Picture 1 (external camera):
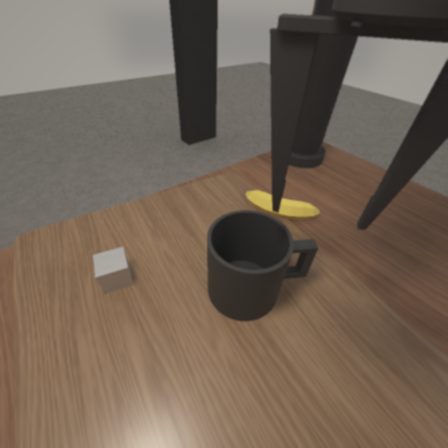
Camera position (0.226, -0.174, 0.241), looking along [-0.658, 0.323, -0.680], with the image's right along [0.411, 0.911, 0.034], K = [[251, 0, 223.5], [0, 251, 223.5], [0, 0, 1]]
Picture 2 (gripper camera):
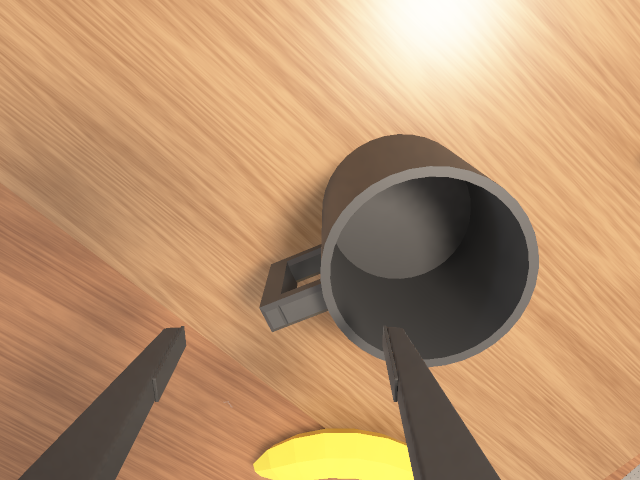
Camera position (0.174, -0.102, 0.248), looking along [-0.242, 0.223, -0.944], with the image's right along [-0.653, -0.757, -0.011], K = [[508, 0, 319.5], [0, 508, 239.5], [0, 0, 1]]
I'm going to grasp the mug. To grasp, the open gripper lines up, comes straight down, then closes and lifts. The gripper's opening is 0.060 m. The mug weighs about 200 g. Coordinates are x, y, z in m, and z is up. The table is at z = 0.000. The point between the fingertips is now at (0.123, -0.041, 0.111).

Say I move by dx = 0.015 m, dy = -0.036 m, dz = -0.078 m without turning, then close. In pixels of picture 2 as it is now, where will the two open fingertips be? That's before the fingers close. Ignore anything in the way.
(265, 171) and (406, 170)

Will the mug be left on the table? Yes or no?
No

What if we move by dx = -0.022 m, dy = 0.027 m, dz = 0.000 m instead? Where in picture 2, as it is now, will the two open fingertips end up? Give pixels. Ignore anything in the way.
(175, 426) and (359, 426)

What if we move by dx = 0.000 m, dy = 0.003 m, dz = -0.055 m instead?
(215, 272) and (362, 271)
